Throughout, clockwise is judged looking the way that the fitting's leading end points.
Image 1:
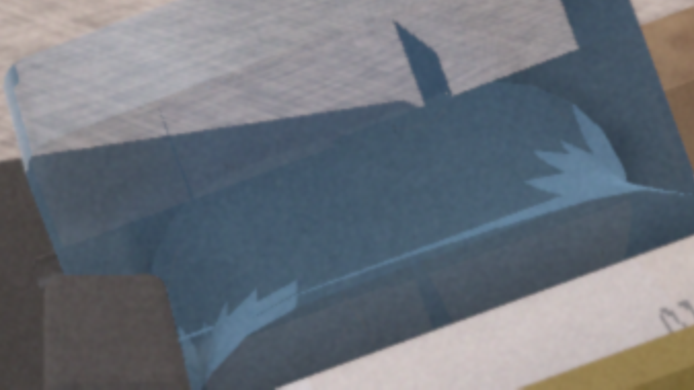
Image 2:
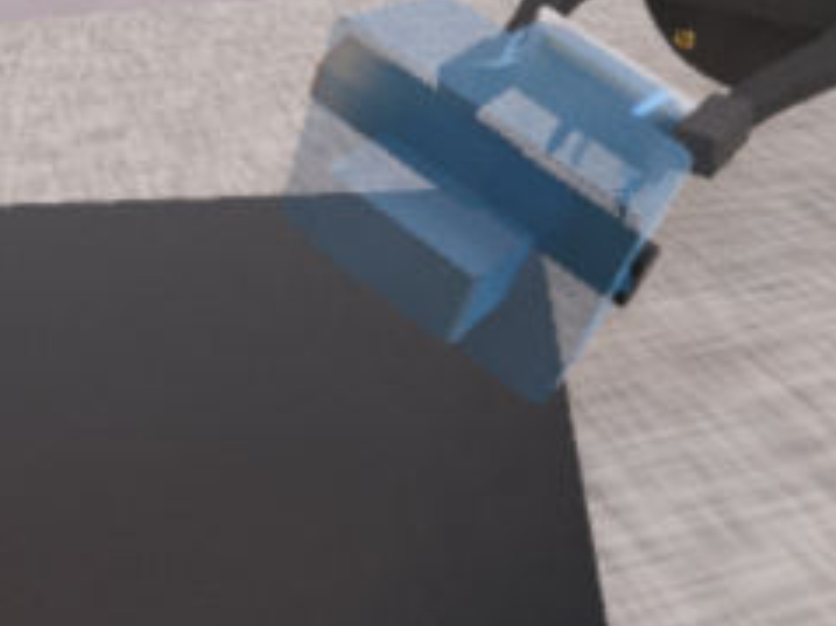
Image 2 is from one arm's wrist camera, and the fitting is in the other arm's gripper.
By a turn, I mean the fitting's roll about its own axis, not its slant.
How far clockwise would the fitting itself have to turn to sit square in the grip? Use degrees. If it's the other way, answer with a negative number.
20.3
